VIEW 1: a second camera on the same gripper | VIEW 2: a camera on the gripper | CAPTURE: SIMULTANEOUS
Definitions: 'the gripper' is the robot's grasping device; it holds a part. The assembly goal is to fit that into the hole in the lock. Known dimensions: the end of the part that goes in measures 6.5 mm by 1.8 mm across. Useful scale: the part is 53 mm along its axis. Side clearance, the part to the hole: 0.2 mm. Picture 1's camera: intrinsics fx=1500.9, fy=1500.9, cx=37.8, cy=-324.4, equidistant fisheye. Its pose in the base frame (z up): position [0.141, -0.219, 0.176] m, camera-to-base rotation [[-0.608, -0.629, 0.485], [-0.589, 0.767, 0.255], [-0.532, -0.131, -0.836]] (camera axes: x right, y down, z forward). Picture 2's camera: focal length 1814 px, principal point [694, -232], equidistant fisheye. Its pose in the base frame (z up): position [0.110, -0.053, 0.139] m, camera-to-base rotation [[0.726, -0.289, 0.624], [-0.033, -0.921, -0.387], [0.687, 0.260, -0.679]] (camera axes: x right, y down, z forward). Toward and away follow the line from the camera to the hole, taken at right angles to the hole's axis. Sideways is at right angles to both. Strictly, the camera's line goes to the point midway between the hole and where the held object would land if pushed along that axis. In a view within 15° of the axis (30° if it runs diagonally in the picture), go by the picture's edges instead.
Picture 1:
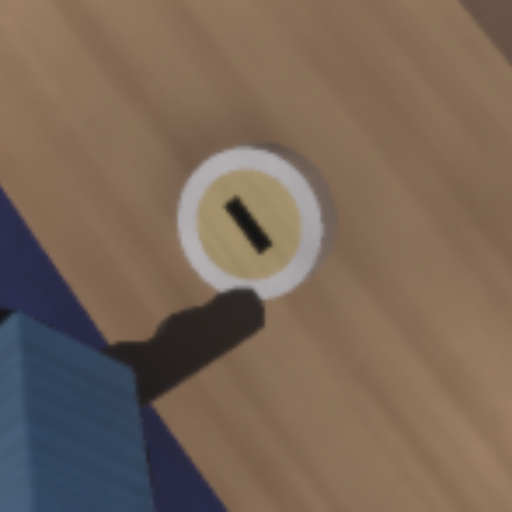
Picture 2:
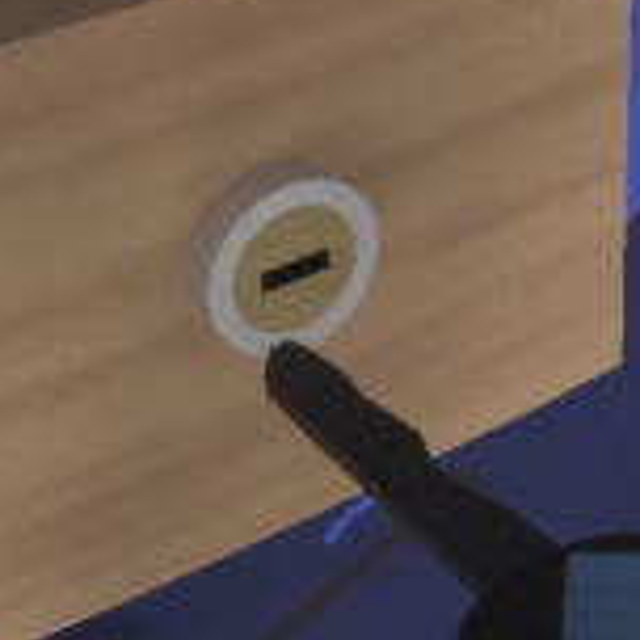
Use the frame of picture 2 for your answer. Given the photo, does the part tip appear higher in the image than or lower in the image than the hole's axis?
lower
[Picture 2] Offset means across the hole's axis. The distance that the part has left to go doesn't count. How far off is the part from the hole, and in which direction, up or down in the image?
5.9 mm down
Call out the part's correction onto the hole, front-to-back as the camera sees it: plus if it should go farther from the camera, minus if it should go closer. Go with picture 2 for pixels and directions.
+4.2 mm
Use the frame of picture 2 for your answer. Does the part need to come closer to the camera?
No.
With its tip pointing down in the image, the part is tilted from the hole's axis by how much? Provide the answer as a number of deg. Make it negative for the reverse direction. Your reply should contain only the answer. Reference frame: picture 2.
-1
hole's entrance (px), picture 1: [248, 224]
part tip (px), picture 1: [251, 298]
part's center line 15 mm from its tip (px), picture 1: [186, 338]
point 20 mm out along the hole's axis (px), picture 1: [162, 263]
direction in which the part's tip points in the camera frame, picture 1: [0.52, 0.11, 0.85]
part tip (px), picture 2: [280, 352]
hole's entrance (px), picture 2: [295, 270]
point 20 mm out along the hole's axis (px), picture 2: [435, 386]
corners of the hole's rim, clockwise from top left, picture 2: [260, 273], [328, 246], [330, 266], [262, 294]
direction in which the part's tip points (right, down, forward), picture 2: [-0.67, -0.26, 0.69]
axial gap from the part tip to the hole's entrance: 9.2 mm
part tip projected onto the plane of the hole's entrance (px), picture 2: [221, 297]
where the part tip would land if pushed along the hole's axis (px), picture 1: [286, 278]
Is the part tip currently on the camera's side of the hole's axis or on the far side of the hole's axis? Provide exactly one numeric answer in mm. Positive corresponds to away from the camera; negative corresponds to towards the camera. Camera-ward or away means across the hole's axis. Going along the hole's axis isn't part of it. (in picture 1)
-1.1
